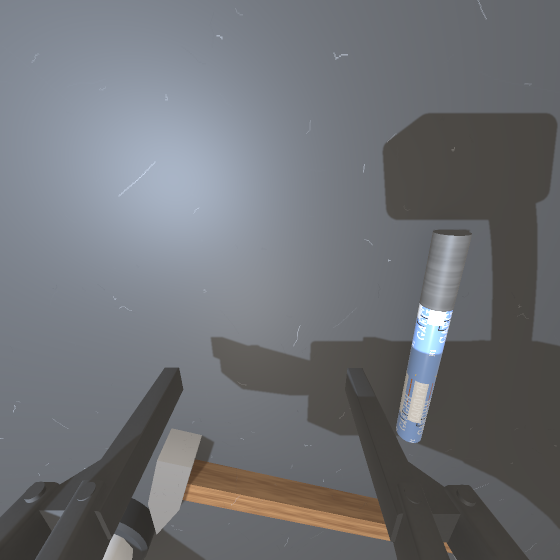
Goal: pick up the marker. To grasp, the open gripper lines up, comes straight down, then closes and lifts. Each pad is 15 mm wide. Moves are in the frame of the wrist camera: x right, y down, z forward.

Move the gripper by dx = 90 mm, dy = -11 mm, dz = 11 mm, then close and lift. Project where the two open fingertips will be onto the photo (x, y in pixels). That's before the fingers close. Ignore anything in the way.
[353, 350] and [505, 350]

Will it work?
No

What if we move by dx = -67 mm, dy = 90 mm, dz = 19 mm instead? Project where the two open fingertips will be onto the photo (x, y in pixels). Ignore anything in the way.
[78, 520] and [220, 522]

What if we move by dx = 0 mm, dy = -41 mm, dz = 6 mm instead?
[185, 297] and [343, 296]

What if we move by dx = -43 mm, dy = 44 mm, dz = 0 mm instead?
[96, 466] and [260, 467]
